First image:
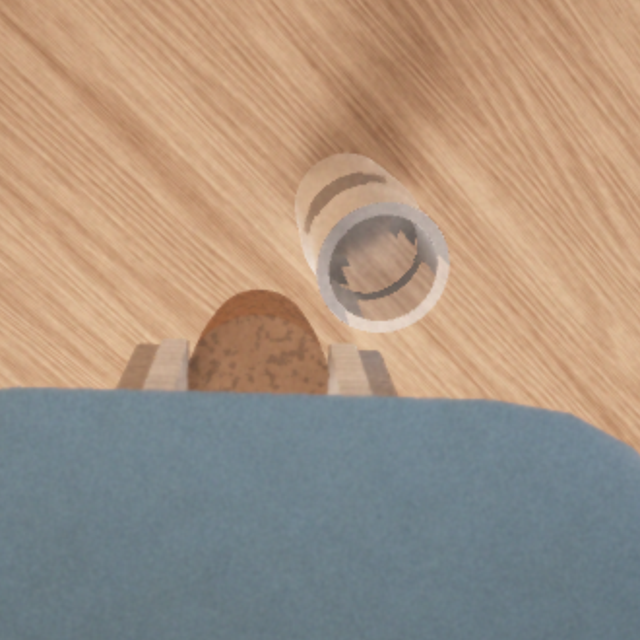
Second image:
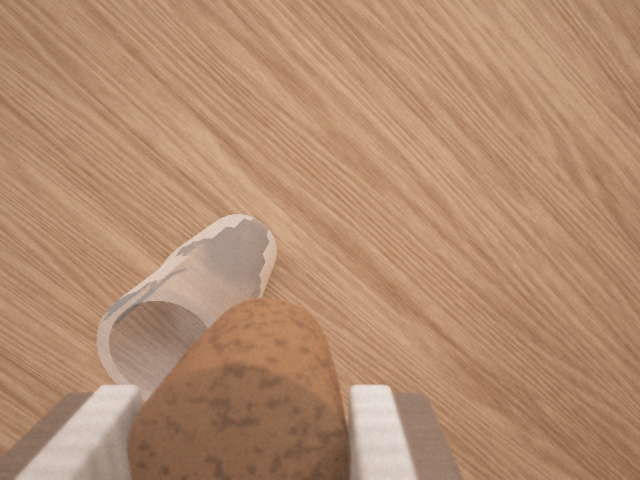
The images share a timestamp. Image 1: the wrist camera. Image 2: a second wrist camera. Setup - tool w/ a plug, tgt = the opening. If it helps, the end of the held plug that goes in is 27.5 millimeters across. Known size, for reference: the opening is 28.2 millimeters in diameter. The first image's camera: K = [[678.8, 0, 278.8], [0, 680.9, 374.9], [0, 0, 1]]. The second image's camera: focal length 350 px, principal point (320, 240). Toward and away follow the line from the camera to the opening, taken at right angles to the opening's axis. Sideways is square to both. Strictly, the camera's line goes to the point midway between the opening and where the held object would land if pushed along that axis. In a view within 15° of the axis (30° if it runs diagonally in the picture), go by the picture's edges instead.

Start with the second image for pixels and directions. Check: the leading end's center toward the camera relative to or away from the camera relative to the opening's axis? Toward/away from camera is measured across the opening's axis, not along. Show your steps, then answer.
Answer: The second image: leading end at (268, 353), opening at (162, 349)
The first image: leading end at (259, 338), opening at (382, 269)
Let g be the gap along the axis, d the offset away from the second image's camera, and s the offset to the right in the second image
s ≈ 21.3 mm
In the second image it looks -9.8 mm out along the axis: 0.63 g + 0.77 d - 0.12 s = -9.8
In the first image it looks -32.7 mm across the axis (right is positive): 0.9 d - 0.43 s = -32.7
Solving: g = 20.5 mm, d = -26.2 mm
=> Toward
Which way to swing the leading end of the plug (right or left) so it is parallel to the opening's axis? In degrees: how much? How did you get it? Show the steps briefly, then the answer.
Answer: Leading end at (268, 353)
20 mm back along its center line: (248, 431)
If it were straight, that would be at (248, 431)
The difference has a component of 0.0 px left
At about 6.82 px/mm, that's 0.0 / 6.82 = 0.0 mm
Its tail end leans asin(0.0 / 20) = 0° that way
=> 0 deg
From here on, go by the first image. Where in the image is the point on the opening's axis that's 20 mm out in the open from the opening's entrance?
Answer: (396, 292)
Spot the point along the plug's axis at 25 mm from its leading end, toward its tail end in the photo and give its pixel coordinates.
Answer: (258, 382)
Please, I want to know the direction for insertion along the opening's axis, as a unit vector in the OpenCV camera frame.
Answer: [-0.02, -0.41, 0.91]
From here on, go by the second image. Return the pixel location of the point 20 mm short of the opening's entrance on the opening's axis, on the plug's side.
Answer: (121, 402)
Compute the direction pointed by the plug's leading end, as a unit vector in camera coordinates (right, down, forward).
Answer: [0.00, -0.25, 0.97]
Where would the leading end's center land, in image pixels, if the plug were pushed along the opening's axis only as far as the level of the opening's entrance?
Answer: (279, 307)
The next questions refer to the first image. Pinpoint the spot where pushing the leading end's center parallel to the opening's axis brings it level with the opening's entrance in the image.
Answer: (260, 310)
